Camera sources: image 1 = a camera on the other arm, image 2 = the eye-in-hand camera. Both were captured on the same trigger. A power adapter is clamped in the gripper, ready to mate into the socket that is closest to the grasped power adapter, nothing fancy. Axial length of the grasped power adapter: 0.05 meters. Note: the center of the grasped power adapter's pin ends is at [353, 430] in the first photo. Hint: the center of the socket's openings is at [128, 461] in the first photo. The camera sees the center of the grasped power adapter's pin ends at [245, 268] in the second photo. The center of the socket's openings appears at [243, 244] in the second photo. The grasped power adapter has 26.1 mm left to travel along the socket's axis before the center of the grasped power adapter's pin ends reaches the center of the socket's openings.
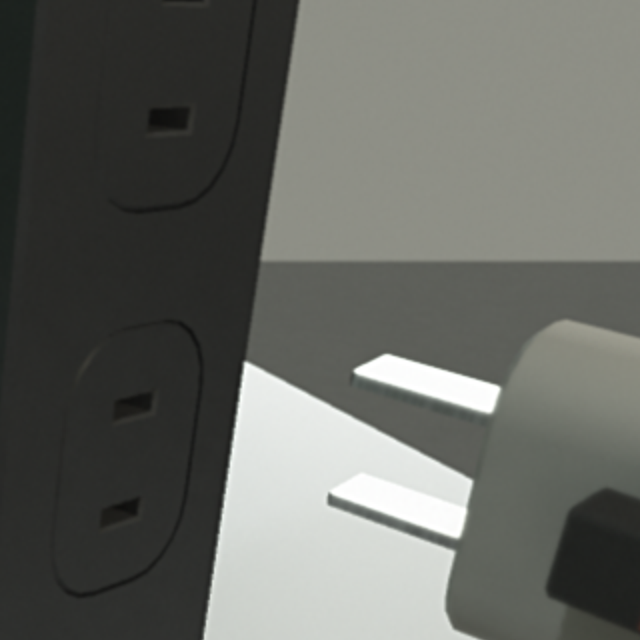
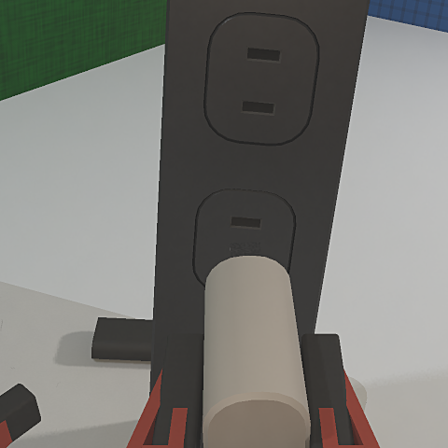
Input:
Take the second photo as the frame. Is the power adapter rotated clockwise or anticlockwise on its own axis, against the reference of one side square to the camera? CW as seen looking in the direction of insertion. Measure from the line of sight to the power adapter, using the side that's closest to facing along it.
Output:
clockwise

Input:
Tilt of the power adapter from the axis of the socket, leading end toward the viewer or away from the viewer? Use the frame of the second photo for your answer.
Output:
toward

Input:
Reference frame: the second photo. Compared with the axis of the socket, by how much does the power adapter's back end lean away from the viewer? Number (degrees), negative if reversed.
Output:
4

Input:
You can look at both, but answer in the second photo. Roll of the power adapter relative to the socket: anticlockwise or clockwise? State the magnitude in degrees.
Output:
anticlockwise, 6 degrees

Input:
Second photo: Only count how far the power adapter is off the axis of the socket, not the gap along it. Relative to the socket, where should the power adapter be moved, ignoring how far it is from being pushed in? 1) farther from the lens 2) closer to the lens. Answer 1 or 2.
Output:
1

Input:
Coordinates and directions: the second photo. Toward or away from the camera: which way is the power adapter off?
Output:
Toward the camera

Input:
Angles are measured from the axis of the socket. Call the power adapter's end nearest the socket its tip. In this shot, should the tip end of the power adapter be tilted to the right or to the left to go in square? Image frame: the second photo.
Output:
It should be tilted to the right.

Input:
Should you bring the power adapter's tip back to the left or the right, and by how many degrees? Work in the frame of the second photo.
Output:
The right, 3°
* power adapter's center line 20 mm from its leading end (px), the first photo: [556, 496]
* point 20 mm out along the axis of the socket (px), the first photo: [283, 510]
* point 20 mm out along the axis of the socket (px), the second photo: [242, 291]
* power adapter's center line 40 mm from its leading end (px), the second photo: [253, 416]
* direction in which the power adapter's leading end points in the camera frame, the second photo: [-0.05, -0.50, 0.87]
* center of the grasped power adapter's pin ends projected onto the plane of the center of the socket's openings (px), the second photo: [246, 209]
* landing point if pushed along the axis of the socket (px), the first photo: [138, 372]
